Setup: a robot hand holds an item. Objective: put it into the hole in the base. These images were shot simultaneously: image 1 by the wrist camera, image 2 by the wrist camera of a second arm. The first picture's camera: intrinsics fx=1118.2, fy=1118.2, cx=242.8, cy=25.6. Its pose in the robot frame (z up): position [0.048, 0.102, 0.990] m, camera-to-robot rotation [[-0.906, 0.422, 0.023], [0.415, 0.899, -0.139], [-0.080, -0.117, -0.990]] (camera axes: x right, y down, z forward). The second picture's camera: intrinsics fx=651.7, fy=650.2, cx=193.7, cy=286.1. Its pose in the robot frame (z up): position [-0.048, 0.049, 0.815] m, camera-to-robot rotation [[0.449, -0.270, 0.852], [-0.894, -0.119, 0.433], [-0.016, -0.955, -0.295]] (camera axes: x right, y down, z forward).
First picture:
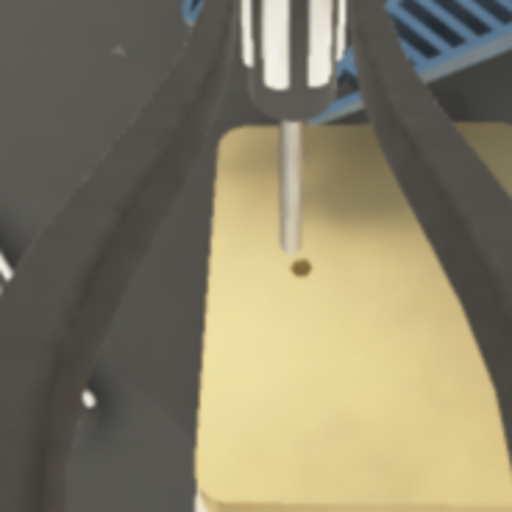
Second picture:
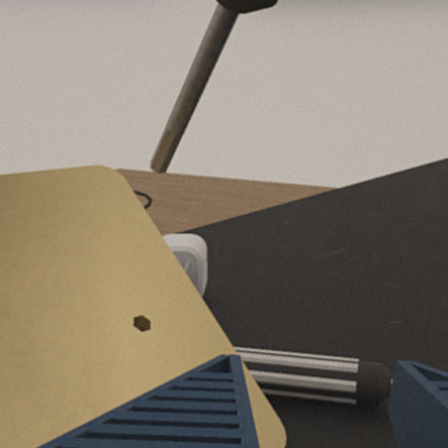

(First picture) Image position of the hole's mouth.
(301, 267)
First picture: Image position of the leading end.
(291, 247)
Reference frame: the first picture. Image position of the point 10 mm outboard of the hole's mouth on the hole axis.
(299, 237)
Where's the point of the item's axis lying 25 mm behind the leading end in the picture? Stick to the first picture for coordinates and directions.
(292, 149)
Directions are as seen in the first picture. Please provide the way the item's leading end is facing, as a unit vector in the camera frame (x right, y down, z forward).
[0.02, 0.73, 0.69]
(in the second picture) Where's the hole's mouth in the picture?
(142, 323)
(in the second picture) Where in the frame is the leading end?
(157, 168)
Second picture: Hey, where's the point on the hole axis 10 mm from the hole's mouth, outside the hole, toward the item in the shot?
(159, 296)
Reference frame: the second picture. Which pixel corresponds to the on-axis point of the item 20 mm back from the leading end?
(195, 83)
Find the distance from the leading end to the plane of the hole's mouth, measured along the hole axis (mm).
29.8
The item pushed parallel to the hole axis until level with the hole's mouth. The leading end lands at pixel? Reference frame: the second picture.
(109, 264)
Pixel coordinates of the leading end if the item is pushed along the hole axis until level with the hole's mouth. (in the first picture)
(297, 342)
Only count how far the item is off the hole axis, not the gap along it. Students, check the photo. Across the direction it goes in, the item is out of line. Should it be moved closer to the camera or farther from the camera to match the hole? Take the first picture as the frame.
Farther
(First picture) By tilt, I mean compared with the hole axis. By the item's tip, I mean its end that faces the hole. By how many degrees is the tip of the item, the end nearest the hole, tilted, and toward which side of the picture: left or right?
3° to the left
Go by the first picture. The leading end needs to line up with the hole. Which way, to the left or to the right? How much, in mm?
1.6 mm right
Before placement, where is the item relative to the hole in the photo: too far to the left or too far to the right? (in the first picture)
It's too far to the left.
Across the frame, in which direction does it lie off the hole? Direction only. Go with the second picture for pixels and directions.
left
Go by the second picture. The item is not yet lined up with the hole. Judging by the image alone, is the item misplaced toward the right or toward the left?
Toward the left
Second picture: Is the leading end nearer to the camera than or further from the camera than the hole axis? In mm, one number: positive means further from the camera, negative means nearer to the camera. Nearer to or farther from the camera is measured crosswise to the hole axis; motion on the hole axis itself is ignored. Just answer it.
10.7
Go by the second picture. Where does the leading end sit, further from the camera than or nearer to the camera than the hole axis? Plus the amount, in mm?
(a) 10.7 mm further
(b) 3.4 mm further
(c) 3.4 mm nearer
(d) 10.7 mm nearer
a
